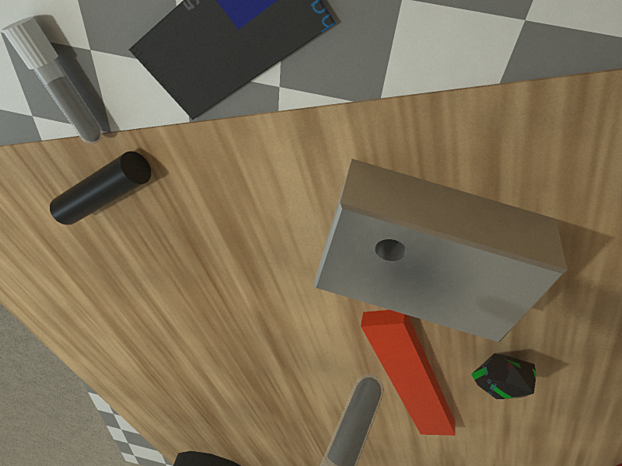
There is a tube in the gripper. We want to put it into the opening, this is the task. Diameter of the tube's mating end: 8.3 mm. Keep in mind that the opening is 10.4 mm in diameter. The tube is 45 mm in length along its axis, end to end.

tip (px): (374, 377)
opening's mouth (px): (390, 250)
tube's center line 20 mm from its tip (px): (347, 443)
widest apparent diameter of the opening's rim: 31 px
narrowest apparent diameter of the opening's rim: 21 px
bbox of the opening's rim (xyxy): [375, 239, 406, 261]
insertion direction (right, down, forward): [0.21, -0.68, 0.70]
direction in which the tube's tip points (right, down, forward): [0.42, -0.64, 0.65]
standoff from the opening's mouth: 4.3 cm
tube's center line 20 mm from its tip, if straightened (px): (364, 448)
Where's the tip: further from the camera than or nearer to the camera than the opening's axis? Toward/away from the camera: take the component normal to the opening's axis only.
further
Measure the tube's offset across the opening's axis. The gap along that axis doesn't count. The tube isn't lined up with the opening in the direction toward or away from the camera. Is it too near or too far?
Too far
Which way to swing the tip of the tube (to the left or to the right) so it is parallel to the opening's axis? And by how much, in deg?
left, 12.6°
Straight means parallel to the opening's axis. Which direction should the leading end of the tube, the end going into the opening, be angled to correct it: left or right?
left
